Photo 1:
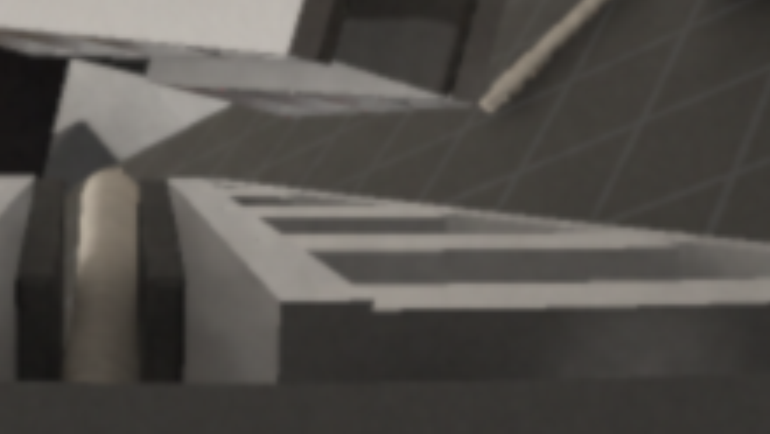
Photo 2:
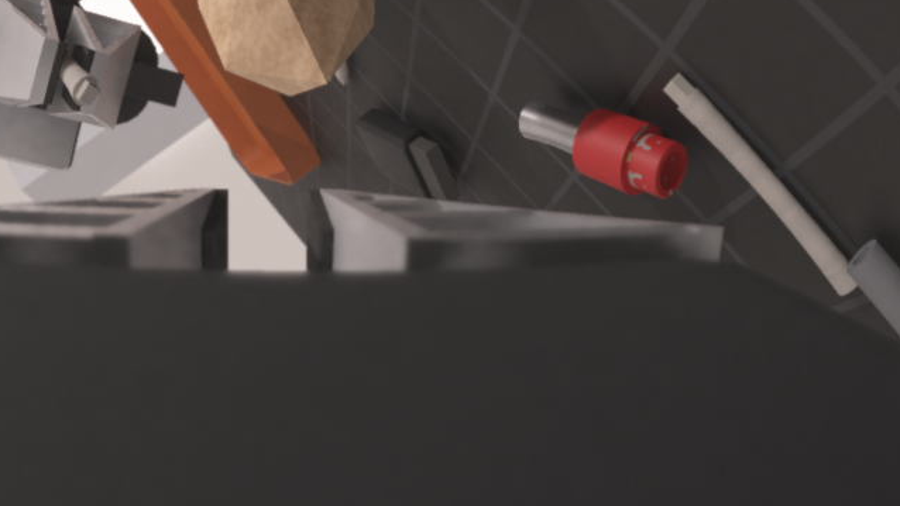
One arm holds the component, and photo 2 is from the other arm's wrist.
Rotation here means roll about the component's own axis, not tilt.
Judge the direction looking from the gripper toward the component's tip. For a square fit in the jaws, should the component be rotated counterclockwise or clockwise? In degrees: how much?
clockwise, 17 degrees
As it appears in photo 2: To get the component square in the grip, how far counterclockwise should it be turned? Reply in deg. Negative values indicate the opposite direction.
17
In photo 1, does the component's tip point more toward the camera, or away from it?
away
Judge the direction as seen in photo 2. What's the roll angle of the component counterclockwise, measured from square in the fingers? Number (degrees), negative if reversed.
-17
